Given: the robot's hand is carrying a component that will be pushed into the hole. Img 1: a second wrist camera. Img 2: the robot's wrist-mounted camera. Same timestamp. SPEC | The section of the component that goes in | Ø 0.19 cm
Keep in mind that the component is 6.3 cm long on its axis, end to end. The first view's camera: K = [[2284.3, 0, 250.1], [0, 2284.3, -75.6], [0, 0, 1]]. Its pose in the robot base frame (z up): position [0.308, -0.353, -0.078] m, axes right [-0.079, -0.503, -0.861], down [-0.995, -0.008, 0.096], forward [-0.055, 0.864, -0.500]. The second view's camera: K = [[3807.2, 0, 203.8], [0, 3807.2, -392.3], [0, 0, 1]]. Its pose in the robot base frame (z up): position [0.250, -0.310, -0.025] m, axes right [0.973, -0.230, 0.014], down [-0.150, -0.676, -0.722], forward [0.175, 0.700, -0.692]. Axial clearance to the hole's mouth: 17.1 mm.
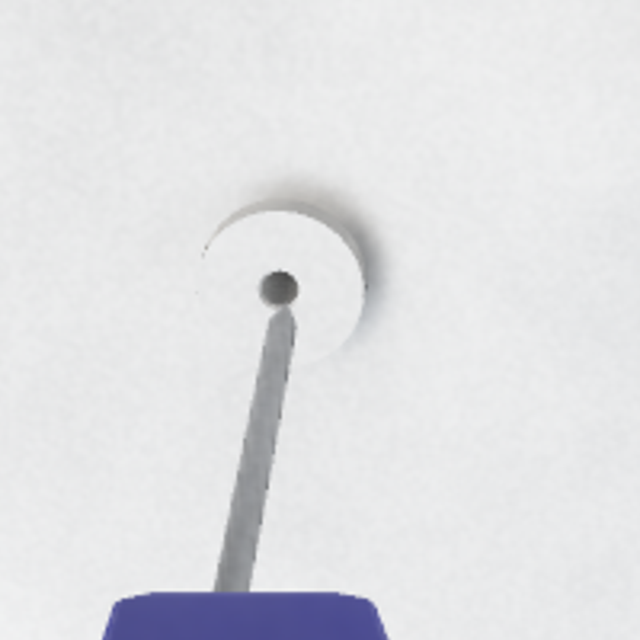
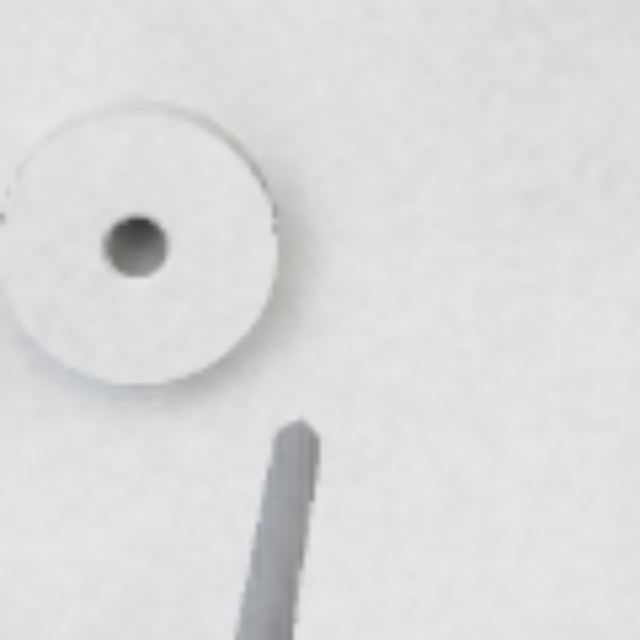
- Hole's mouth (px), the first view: [280, 289]
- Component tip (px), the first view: [286, 304]
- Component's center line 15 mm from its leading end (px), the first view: [262, 430]
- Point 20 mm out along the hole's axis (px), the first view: [250, 413]
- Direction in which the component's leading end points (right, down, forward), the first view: [0.11, -0.33, 0.94]
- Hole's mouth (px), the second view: [137, 249]
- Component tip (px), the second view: [301, 422]
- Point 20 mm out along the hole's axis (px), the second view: [135, 401]
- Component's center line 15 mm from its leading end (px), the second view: [276, 565]
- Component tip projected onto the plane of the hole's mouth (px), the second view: [285, 290]
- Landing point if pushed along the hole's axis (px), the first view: [308, 208]
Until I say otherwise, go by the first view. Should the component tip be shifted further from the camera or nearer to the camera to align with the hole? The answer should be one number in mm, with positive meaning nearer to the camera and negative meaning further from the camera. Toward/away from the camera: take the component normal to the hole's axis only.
-6.7
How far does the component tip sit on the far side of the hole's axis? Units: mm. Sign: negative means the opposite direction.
-6.7
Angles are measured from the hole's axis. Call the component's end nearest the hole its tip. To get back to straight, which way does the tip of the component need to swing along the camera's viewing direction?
Away from the camera
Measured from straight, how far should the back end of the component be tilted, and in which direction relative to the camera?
5°, toward the camera
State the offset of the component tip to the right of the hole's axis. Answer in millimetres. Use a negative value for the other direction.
0.6
